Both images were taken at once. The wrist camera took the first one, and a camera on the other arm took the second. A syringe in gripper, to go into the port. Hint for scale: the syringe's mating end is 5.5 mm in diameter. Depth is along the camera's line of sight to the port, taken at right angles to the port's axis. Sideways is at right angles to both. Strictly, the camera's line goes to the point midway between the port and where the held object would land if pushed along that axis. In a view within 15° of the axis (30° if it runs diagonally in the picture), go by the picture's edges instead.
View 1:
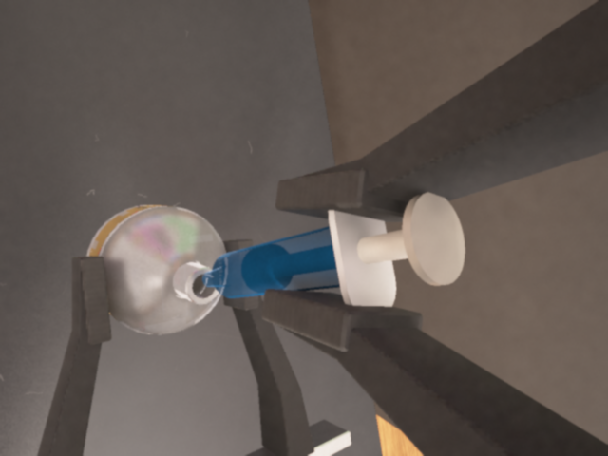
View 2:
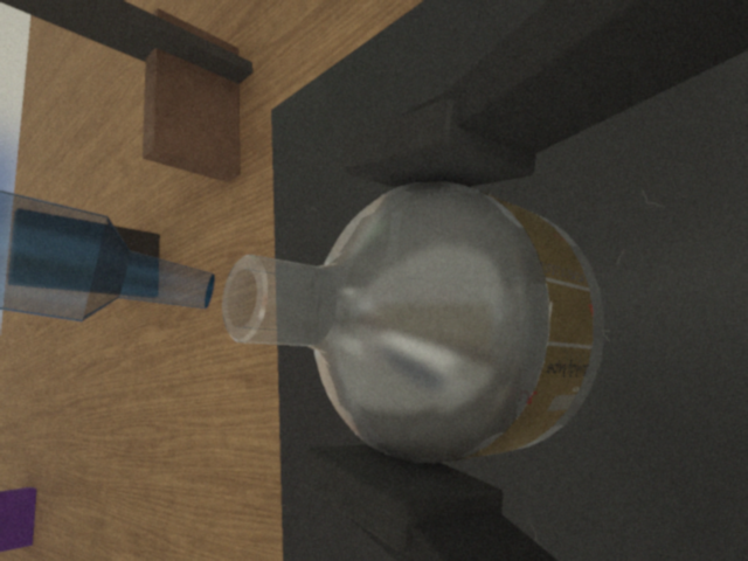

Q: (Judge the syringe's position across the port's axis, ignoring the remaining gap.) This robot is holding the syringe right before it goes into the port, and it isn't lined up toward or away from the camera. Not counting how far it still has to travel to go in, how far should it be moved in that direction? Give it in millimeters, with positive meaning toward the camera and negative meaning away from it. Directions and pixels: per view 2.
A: +2.5 mm

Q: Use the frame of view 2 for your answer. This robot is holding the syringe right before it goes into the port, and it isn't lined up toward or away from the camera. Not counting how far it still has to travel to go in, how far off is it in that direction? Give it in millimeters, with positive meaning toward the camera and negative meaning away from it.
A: -2.5 mm

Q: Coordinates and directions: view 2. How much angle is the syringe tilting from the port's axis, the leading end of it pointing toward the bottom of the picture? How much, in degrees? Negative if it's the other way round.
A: 5

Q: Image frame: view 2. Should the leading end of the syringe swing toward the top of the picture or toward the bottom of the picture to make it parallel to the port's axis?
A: Up

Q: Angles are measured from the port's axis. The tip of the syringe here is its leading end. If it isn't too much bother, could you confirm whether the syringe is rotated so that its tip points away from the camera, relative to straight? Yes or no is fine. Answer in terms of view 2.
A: No

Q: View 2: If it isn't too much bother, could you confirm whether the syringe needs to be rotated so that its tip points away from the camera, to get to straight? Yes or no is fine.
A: Yes
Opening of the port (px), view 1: [204, 286]
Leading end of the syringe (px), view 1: [209, 279]
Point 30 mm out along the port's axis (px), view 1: [257, 308]
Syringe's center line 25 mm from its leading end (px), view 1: [258, 270]
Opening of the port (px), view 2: [241, 297]
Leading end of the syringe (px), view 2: [209, 291]
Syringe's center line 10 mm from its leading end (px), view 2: [120, 273]
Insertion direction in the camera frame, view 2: [0.73, 0.13, 0.67]
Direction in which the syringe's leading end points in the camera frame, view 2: [0.86, 0.21, 0.47]
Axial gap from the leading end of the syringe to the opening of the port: 0.0031 m
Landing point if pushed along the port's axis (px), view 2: [232, 293]
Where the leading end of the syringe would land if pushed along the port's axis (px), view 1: [204, 277]

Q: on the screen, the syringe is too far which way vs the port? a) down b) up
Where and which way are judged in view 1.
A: b
